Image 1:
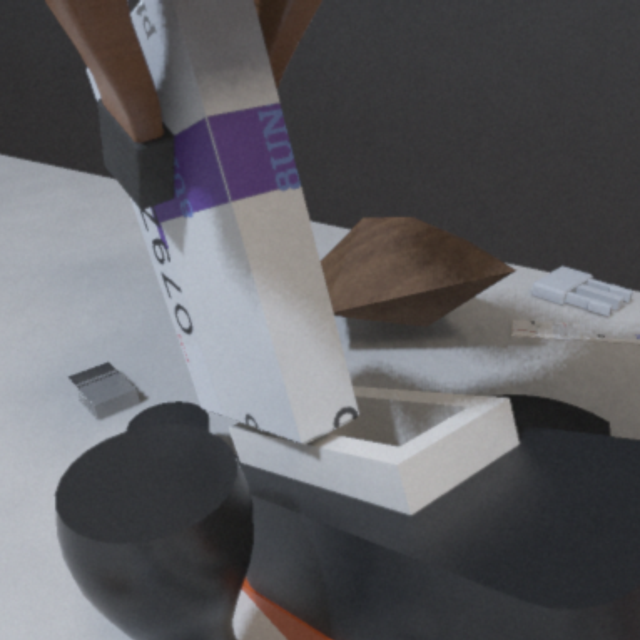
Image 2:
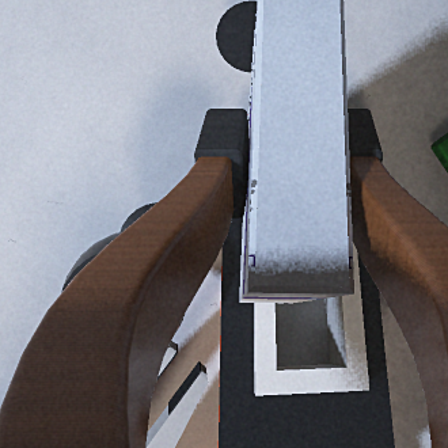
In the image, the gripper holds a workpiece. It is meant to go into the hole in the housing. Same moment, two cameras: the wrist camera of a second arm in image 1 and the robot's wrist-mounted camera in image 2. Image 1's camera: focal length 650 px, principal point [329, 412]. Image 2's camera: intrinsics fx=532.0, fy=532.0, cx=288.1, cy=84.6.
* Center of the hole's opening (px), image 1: [349, 414]
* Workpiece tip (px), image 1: [272, 414]
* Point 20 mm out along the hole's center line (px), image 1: [328, 342]
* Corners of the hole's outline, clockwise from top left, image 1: [256, 420], [316, 392], [468, 407], [399, 447]
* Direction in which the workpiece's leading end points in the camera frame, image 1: [0.25, 0.91, 0.32]
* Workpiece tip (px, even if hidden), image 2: [267, 210]
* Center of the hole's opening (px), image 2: [307, 262]
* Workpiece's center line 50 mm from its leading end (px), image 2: [280, 176]
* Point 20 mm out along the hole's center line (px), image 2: [315, 252]
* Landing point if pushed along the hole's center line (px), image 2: [267, 213]
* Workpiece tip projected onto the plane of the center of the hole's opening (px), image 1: [277, 428]
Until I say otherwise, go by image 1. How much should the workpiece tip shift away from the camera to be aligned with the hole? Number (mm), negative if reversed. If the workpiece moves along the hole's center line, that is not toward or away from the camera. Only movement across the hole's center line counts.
-8.0
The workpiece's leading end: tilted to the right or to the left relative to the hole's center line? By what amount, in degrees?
Left, 2 degrees
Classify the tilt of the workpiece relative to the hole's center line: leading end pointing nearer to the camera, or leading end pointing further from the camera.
Further
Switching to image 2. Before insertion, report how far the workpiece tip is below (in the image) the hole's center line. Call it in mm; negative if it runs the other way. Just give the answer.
-16.2
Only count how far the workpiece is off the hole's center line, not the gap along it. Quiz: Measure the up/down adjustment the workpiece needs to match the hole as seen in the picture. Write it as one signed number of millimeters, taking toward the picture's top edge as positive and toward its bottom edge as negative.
-16.2 mm
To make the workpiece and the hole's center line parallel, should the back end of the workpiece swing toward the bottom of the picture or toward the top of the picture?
Up
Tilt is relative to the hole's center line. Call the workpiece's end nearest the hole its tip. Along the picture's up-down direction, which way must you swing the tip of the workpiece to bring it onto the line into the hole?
Downward
